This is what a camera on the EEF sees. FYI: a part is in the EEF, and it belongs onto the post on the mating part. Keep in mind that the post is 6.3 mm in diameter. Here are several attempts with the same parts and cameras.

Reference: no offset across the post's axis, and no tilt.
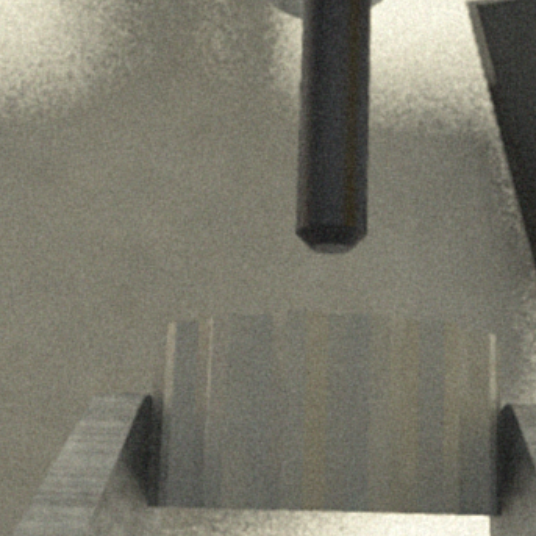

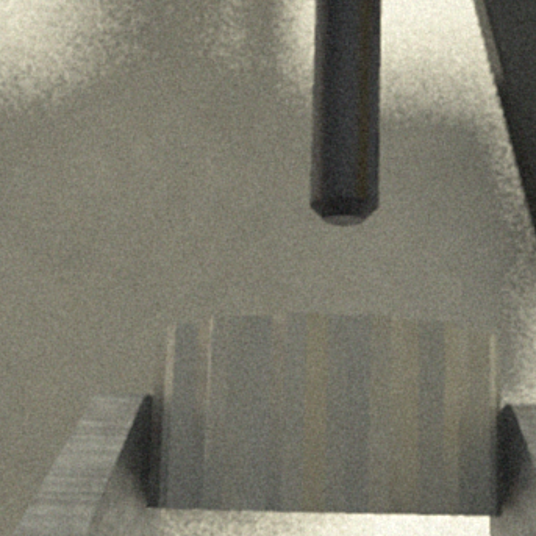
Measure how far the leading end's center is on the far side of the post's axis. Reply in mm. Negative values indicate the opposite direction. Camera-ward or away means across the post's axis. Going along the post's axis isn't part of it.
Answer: -2.6

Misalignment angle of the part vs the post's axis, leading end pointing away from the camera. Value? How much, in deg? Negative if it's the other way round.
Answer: 0.0

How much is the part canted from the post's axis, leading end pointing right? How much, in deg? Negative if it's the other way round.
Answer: 0.0

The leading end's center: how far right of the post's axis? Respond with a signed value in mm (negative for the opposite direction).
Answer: -1.2
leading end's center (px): (328, 344)
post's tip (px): (343, 220)
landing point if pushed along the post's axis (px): (331, 212)
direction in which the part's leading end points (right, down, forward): [0.02, -0.99, 0.16]

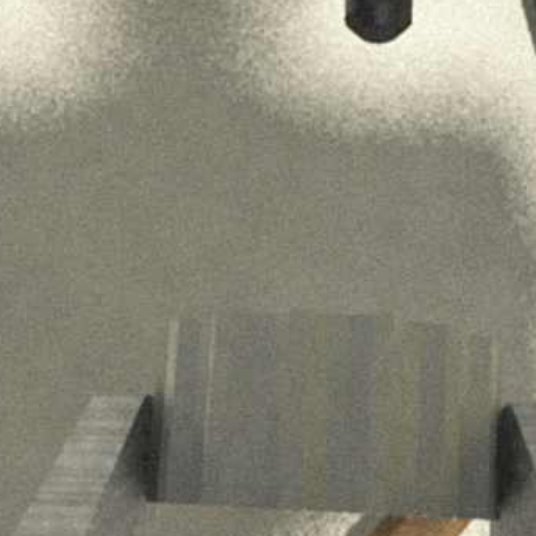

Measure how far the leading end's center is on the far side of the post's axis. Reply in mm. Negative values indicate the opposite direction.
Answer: -0.3

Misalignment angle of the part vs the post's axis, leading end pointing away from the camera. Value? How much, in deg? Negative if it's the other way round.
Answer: 0.0

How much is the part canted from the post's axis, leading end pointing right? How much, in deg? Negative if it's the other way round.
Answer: 1.3

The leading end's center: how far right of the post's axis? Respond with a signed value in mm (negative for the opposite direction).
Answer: -3.6
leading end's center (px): (330, 344)
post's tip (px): (378, 35)
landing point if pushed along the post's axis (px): (338, 33)
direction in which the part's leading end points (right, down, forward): [0.05, -0.98, 0.17]

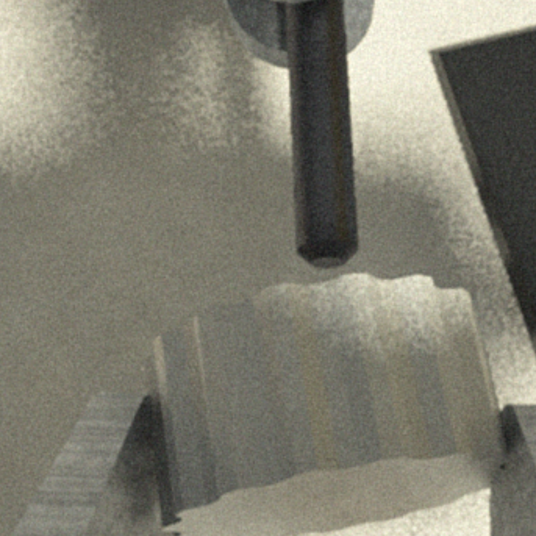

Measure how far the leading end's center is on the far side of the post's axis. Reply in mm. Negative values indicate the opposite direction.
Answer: -9.6

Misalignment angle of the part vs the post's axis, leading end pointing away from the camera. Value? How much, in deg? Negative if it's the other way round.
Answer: 6.1

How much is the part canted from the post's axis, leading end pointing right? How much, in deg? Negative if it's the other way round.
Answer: -7.3

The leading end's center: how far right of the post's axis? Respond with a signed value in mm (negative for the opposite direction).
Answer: -1.9
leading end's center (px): (311, 344)
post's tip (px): (328, 263)
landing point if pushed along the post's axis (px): (306, 231)
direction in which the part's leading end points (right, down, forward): [-0.17, -0.93, 0.33]

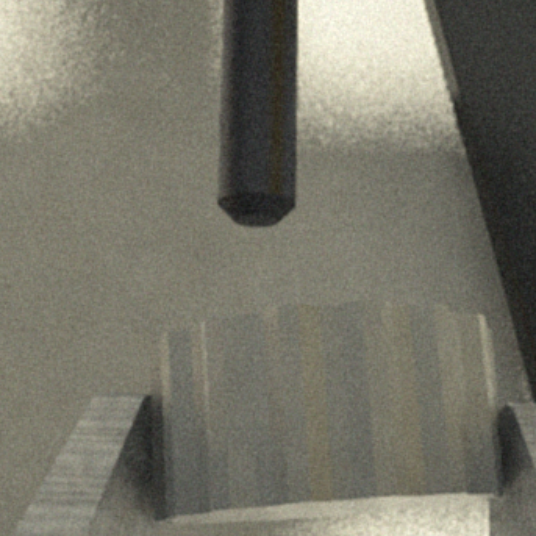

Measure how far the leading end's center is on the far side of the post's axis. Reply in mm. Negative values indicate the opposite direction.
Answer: 8.4

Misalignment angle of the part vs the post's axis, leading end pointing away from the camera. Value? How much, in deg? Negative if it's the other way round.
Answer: 2.2

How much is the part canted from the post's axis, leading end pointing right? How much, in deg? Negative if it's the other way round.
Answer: -4.6

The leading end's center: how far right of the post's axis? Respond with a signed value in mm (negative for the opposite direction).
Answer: 5.4
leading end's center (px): (320, 343)
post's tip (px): (256, 221)
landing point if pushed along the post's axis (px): (320, 250)
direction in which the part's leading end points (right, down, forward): [-0.07, -0.97, 0.21]

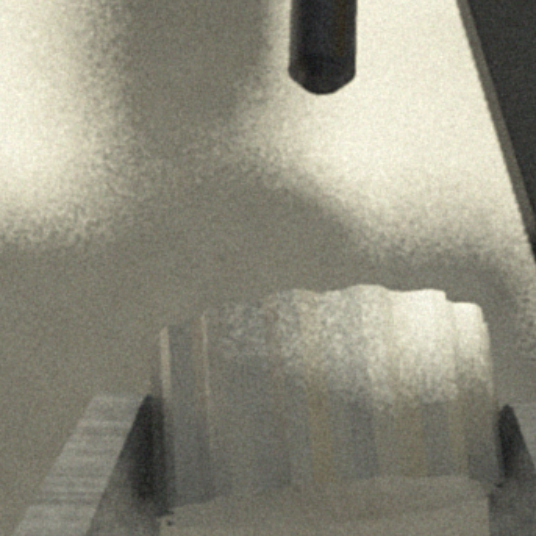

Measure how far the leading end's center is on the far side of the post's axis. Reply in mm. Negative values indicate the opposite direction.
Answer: 3.2

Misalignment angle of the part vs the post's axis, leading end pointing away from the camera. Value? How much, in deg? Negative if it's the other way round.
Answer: -0.2

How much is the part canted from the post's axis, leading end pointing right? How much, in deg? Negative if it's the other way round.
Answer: -6.8

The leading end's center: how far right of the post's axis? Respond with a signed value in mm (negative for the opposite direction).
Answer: 0.4
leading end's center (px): (318, 343)
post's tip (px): (321, 85)
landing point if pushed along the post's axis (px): (325, 103)
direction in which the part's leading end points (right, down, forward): [-0.09, -0.95, 0.28]

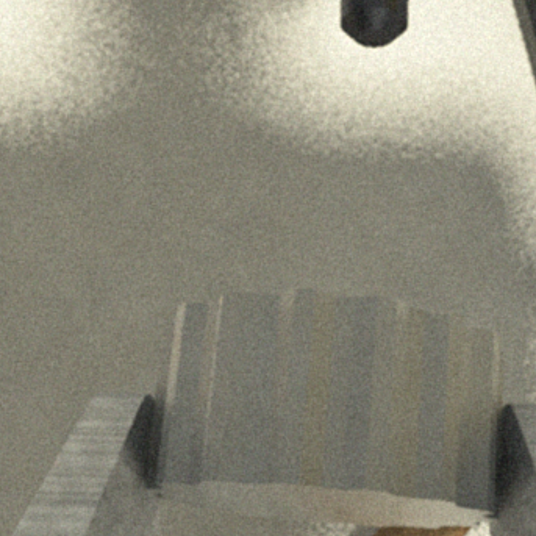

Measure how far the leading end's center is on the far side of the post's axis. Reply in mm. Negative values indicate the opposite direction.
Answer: 1.6

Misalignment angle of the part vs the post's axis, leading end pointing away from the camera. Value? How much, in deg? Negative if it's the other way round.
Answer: 4.6

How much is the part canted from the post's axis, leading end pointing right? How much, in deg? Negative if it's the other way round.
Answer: 2.9

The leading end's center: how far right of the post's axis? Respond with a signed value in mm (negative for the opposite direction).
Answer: -3.0
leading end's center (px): (333, 343)
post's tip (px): (373, 38)
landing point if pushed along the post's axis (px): (341, 46)
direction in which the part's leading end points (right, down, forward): [0.08, -0.96, 0.26]

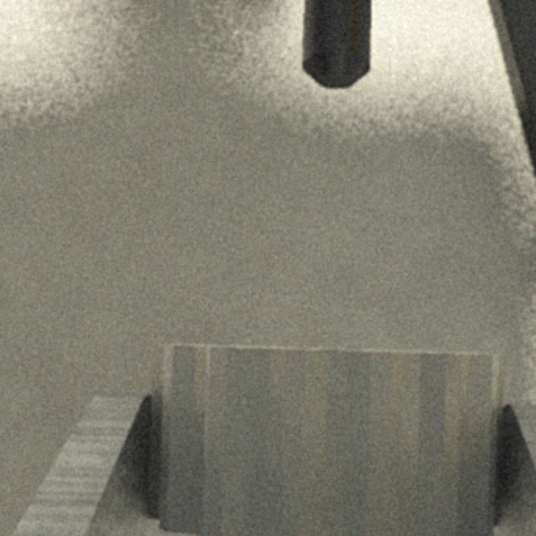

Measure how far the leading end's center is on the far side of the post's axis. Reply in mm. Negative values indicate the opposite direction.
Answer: -2.0

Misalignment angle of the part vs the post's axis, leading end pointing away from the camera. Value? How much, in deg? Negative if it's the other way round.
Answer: -9.6

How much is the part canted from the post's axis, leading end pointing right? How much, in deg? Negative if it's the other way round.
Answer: 0.2

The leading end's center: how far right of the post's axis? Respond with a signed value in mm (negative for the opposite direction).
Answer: 0.0
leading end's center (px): (328, 348)
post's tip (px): (335, 81)
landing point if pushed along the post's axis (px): (335, 71)
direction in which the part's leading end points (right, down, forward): [0.03, -1.00, 0.00]
